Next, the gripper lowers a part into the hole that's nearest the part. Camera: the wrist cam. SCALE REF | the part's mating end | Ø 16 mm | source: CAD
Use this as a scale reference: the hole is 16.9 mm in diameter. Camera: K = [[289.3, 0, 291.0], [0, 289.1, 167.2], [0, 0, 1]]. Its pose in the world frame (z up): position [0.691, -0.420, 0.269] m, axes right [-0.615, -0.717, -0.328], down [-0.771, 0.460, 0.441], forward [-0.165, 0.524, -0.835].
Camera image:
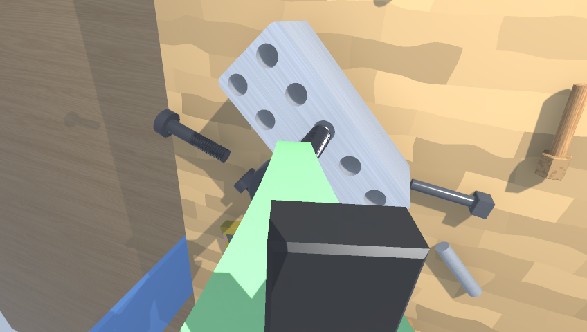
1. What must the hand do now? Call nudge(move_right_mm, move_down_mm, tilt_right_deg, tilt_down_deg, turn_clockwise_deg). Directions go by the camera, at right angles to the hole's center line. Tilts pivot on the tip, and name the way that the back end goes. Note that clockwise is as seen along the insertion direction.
nudge(0.3, 0.0, 1, 0, 0)
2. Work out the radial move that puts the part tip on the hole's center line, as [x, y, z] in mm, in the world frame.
[-0.2, -0.3, 0.0]
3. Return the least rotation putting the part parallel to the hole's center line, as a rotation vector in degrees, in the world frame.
[0, 0, 0]
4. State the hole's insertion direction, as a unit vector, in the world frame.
[0.00, 0.00, -1.00]
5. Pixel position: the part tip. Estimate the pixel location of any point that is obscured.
(320, 134)
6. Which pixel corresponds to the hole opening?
(323, 131)
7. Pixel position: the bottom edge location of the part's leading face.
(320, 144)
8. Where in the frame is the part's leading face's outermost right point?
(330, 136)
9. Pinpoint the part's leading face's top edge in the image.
(321, 125)
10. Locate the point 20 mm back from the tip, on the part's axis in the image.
(313, 145)
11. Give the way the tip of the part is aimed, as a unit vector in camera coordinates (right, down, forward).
[0.34, -0.44, 0.83]
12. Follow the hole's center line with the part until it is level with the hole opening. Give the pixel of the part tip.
(323, 131)
